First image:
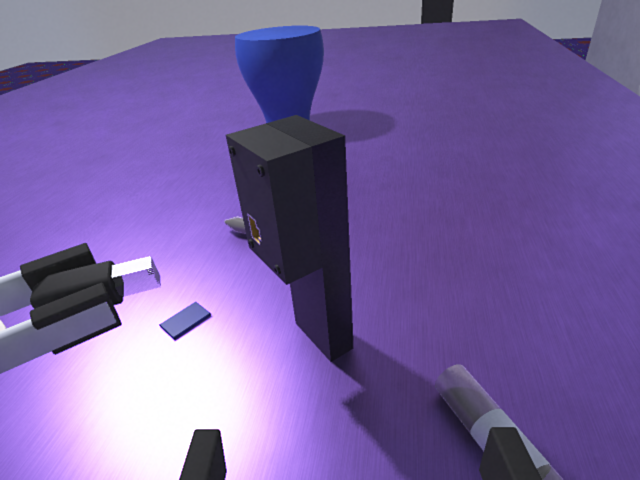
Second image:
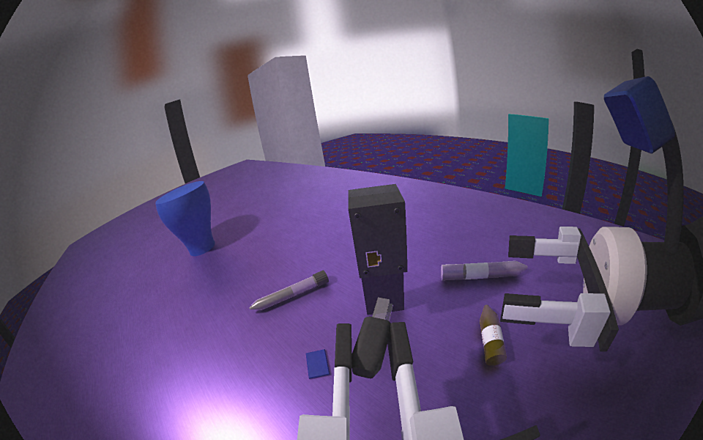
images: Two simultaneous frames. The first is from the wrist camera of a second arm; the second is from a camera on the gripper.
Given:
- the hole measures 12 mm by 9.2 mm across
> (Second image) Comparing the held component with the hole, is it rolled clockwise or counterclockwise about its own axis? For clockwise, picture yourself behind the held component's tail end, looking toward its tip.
Clockwise
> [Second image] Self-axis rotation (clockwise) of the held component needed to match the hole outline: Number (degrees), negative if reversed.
-8
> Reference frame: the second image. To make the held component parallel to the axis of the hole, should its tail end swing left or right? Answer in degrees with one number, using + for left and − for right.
-18
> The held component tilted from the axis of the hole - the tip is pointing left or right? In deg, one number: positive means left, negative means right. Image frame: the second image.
-18
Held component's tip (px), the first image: (156, 271)
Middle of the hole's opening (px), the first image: (253, 229)
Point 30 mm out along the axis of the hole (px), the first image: (190, 254)
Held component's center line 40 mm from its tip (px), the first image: (49, 298)
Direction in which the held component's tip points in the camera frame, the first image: [0.95, -0.24, 0.18]
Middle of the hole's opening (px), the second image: (372, 259)
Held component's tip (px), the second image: (383, 304)
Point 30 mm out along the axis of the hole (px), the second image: (376, 287)
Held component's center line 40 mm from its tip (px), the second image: (365, 366)
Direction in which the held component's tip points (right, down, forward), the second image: [0.29, -0.50, 0.82]
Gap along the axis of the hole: 45 mm
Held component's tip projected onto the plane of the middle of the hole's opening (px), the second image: (376, 258)
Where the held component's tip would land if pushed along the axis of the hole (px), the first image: (256, 231)
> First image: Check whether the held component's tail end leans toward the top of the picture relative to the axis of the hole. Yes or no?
Yes
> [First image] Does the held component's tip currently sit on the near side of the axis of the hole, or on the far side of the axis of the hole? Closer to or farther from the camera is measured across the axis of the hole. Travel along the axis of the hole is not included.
Near side
